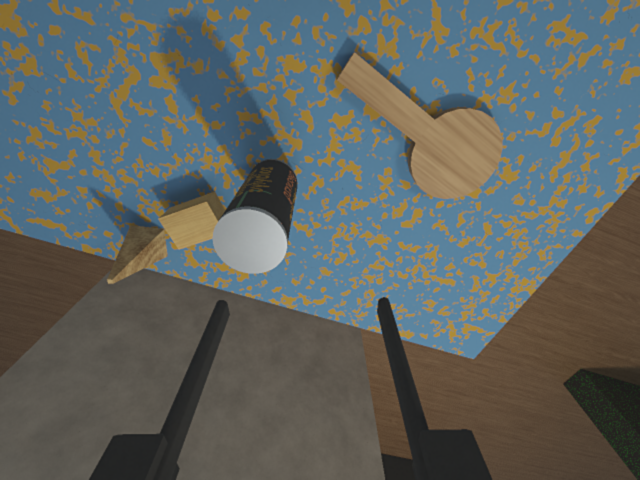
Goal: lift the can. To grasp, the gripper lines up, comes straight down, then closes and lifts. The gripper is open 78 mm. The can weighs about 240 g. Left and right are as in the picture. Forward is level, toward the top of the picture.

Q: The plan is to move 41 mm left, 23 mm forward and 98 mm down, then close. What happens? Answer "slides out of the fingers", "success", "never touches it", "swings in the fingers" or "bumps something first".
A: slides out of the fingers

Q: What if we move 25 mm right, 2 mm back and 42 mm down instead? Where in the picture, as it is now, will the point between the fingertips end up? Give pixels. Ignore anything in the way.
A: (344, 266)

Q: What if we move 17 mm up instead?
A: (301, 331)
